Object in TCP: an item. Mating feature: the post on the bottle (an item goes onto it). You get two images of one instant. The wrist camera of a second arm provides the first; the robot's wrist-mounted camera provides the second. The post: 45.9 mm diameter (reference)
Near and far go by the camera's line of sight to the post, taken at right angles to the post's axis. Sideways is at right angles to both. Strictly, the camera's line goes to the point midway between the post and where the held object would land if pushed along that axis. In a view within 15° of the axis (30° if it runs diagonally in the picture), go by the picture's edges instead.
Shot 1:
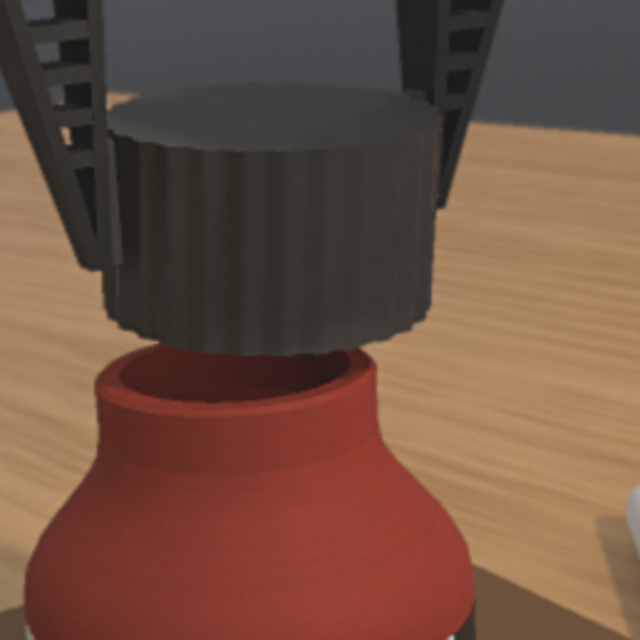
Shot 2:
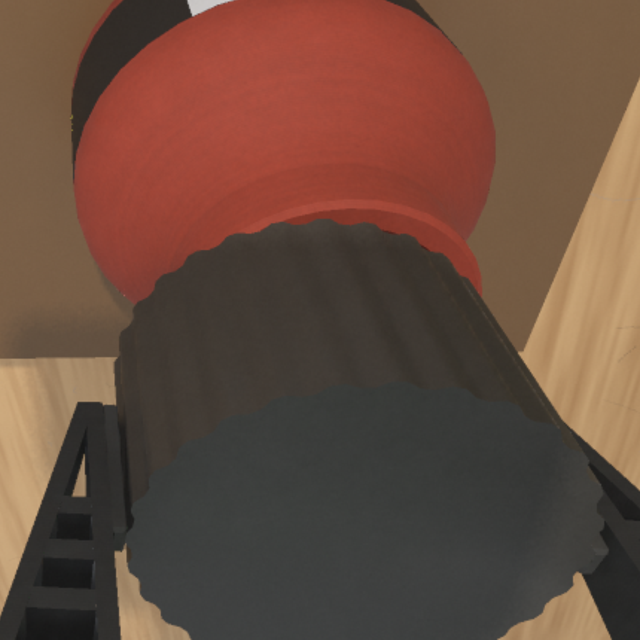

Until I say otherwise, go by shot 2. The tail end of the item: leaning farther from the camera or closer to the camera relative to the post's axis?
closer
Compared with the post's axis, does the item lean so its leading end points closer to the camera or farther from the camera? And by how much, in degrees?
farther, 4.8 degrees
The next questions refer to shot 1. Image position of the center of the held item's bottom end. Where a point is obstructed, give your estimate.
(265, 302)
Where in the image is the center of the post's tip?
(233, 367)
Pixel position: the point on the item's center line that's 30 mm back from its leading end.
(267, 115)
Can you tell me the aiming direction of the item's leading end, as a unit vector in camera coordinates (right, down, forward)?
[0.03, 0.91, 0.41]
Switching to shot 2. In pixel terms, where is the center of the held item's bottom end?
(294, 369)
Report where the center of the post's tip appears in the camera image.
(324, 321)
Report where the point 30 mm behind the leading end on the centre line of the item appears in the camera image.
(351, 545)
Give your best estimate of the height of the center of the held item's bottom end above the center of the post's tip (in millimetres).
9.5 mm
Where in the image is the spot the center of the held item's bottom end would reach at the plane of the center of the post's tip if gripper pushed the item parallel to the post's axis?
(280, 323)
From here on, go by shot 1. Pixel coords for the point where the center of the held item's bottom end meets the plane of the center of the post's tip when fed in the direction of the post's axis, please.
(267, 359)
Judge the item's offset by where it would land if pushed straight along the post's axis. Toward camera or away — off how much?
3.6 mm away from the camera.
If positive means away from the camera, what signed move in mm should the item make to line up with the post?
-3.6 mm
